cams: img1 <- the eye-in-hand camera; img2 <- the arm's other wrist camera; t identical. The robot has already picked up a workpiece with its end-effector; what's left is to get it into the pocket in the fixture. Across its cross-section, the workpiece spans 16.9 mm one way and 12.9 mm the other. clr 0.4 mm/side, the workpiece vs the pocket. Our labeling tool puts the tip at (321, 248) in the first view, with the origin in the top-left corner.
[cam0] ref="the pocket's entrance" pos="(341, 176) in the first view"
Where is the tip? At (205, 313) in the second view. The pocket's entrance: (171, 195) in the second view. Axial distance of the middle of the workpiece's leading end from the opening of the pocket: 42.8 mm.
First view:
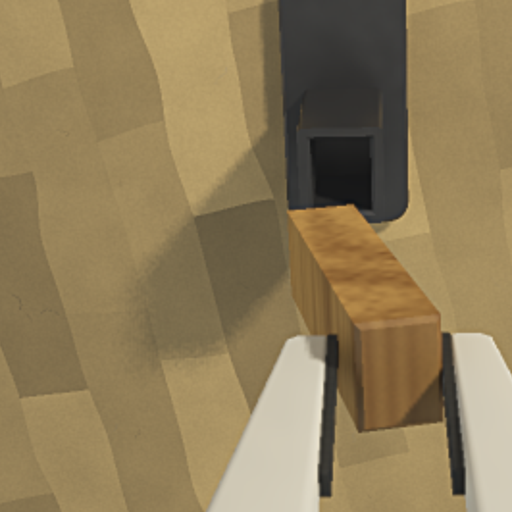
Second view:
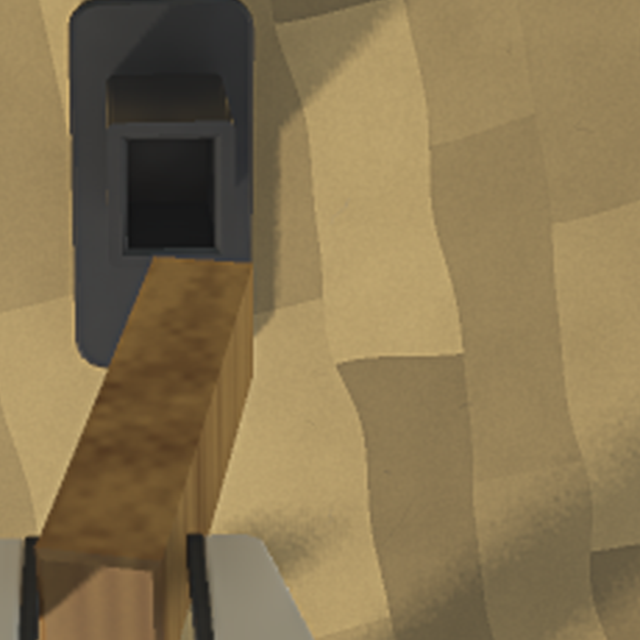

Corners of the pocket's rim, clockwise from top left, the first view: (309, 140), (370, 139), (372, 212), (312, 213)
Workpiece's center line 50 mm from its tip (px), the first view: (378, 340)
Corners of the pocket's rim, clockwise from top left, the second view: (125, 141), (216, 139), (216, 249), (127, 250)
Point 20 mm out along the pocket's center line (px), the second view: (177, 240)
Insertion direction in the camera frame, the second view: [0.02, -0.33, 0.94]
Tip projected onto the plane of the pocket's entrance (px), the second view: (189, 208)
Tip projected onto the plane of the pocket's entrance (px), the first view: (329, 168)
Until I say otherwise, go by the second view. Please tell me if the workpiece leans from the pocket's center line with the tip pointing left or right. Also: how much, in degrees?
Right, 14°
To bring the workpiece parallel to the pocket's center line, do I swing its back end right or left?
Right
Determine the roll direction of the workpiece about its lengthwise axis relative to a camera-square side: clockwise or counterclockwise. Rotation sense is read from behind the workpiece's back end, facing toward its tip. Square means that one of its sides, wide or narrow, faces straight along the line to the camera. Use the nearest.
Counterclockwise
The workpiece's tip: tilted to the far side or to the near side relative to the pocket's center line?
Near side
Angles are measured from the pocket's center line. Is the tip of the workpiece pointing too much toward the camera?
Yes
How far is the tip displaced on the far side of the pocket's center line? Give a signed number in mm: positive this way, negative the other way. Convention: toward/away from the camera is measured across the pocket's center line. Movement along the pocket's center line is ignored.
2.4
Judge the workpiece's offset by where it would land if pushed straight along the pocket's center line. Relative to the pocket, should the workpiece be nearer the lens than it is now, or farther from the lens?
Nearer
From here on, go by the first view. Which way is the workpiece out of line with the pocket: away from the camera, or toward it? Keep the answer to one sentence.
It is out of line toward the camera.
